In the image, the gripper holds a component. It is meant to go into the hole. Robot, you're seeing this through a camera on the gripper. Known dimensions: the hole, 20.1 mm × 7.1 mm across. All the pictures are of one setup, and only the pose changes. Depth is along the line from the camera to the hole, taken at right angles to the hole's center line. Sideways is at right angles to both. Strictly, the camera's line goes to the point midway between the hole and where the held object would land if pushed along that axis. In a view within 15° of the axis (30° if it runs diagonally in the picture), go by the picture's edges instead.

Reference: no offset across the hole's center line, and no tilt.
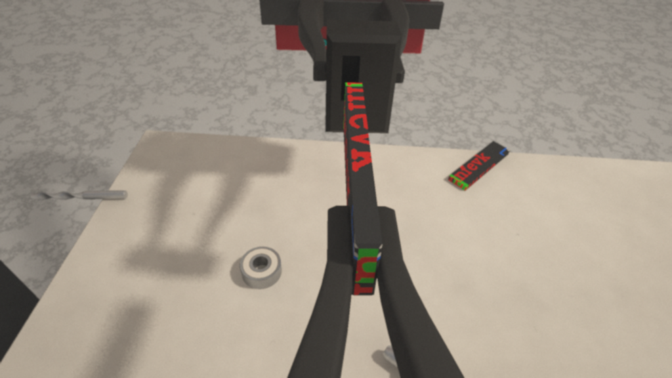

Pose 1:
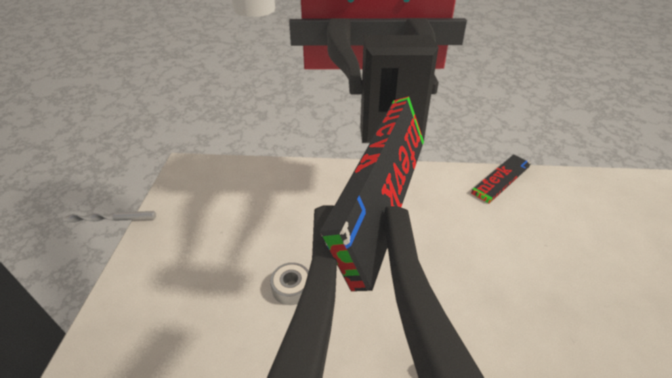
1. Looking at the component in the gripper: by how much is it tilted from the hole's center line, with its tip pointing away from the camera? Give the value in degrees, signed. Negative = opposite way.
9
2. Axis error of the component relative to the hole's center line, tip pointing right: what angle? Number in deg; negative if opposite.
18
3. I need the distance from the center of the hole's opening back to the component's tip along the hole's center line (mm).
26.9 mm

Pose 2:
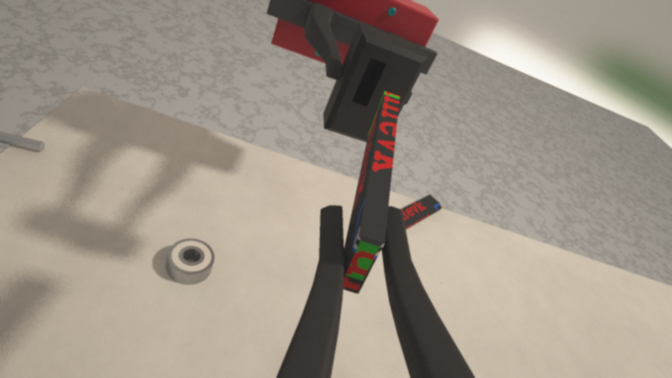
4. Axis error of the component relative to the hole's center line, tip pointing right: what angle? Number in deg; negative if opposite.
12
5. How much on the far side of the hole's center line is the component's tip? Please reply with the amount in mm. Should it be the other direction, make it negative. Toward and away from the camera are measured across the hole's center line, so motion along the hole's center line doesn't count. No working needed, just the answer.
4.1
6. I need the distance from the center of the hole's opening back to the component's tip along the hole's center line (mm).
23.6 mm

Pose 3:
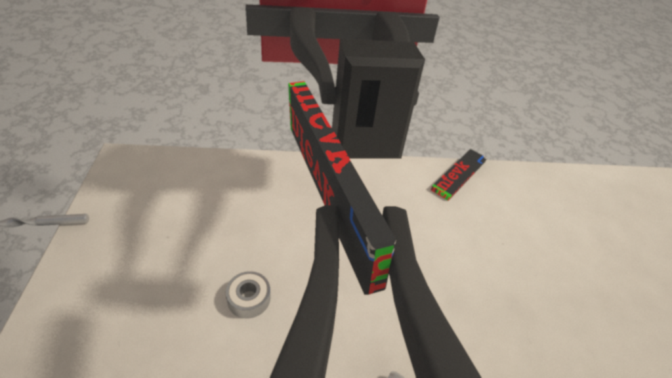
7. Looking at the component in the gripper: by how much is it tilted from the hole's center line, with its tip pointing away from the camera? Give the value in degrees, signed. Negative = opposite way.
-4
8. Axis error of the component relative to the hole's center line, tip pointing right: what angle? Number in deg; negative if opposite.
-12
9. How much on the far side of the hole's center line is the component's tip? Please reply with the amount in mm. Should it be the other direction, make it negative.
-8.2
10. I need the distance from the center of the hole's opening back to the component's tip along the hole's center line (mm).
2.8 mm

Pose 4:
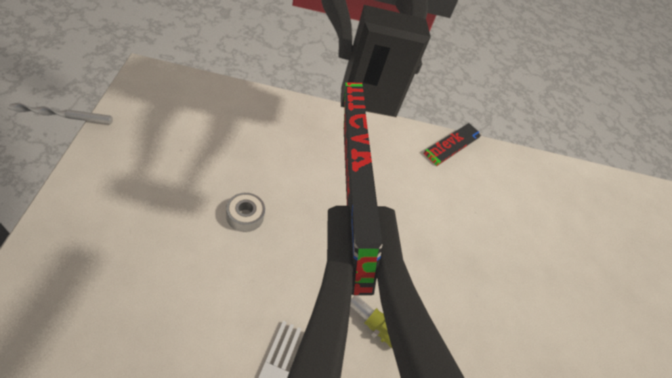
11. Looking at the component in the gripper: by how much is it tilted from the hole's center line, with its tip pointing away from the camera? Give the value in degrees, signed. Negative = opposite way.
8
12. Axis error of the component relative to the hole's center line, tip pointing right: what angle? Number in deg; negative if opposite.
-2
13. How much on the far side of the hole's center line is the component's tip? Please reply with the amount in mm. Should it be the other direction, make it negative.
-8.9
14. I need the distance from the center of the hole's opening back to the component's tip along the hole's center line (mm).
38.9 mm
